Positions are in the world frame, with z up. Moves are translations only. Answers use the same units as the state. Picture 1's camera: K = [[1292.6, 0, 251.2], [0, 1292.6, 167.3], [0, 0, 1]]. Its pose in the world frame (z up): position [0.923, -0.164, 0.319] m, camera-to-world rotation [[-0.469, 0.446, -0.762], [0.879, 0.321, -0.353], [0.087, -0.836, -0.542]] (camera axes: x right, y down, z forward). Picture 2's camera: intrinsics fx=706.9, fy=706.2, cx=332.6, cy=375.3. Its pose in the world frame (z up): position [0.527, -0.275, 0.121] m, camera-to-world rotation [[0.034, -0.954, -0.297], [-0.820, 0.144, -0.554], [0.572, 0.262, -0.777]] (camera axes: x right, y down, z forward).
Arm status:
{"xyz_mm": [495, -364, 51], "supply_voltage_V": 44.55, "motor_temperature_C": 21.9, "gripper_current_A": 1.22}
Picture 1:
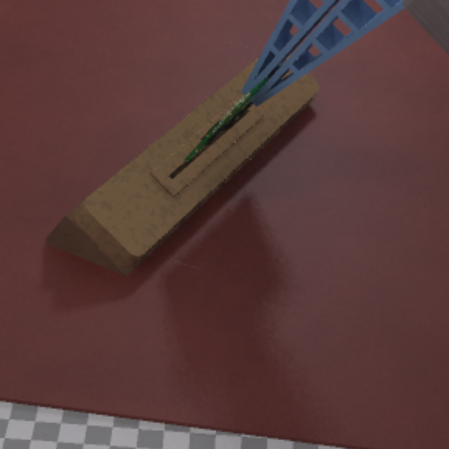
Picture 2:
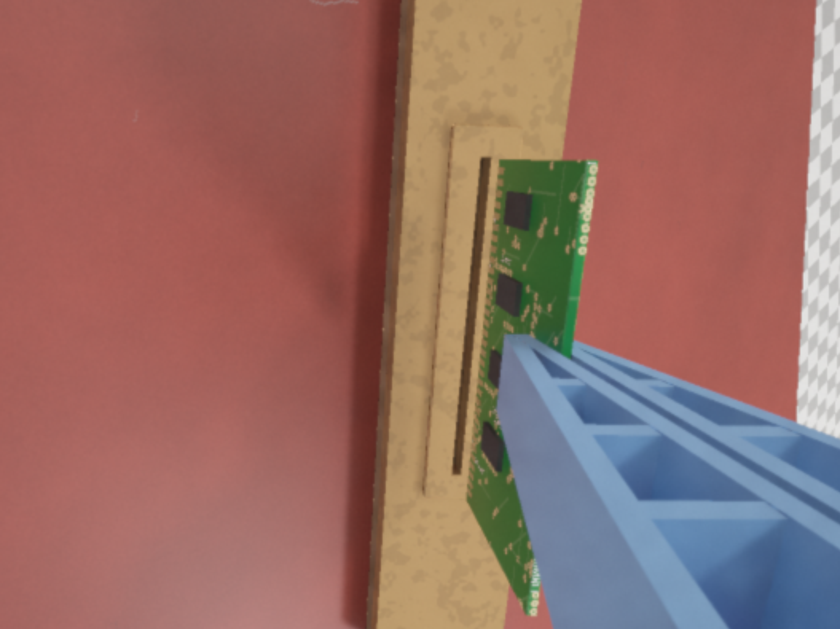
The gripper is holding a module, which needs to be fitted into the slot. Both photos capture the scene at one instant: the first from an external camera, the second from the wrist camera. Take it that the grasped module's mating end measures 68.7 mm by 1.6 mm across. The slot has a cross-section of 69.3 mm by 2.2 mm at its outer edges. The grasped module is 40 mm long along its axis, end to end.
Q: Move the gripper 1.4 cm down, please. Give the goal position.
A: [495, -364, 37]
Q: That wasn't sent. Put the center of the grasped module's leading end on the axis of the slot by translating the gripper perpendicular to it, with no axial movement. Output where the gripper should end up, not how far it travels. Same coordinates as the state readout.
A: [495, -364, 51]
